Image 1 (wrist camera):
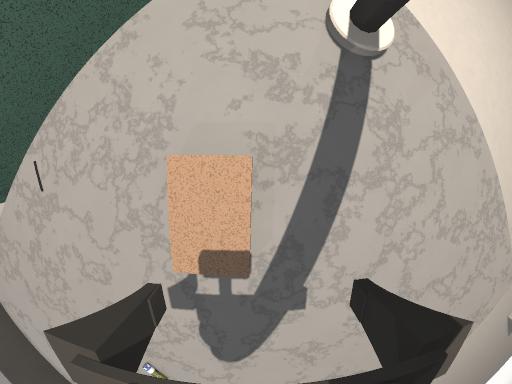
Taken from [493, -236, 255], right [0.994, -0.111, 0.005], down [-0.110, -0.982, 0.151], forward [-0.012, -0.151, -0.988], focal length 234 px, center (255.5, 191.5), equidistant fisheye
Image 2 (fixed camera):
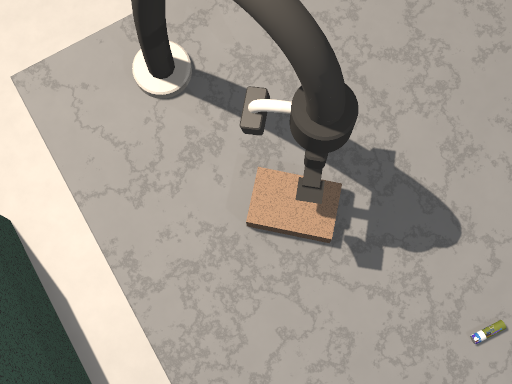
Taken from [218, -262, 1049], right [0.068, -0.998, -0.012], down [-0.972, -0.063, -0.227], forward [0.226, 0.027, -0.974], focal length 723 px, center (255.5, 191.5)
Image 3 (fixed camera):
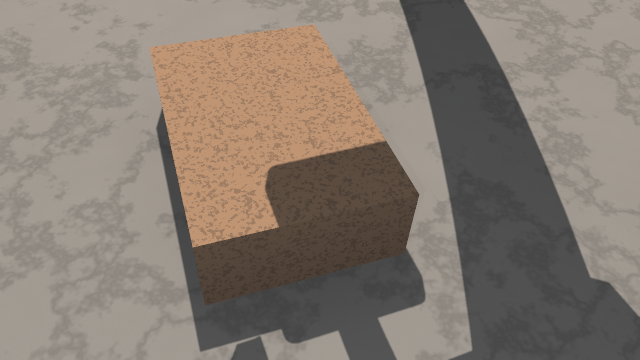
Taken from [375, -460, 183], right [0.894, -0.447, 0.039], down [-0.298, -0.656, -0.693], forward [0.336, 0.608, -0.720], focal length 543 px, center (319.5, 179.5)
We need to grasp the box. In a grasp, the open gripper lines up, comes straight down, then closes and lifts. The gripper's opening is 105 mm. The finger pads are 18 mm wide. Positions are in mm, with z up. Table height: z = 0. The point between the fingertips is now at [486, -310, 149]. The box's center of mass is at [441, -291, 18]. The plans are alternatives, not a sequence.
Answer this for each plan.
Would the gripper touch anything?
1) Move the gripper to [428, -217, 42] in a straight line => No.
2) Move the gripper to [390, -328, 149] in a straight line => No.
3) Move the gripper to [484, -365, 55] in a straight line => No.
